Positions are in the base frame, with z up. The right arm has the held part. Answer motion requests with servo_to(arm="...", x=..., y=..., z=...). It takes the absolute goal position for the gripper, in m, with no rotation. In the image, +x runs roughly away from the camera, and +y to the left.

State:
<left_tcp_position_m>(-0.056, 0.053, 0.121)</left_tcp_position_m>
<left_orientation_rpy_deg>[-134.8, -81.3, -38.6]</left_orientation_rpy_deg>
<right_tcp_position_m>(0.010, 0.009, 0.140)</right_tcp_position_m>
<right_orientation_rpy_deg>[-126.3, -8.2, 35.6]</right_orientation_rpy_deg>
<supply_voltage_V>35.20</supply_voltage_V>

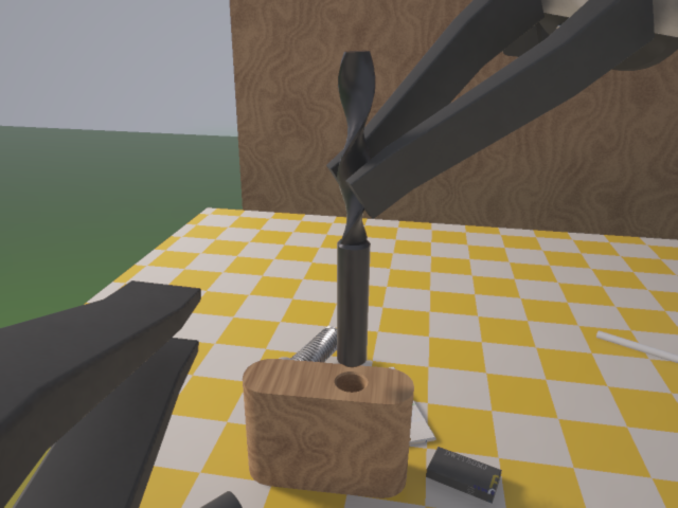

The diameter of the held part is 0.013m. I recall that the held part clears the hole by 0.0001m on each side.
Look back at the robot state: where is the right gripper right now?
(0.010, 0.009, 0.140)
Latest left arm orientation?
[-134.8, -81.3, -38.6]
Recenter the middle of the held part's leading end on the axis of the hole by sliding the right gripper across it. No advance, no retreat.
servo_to(arm="right", x=0.010, y=0.009, z=0.140)
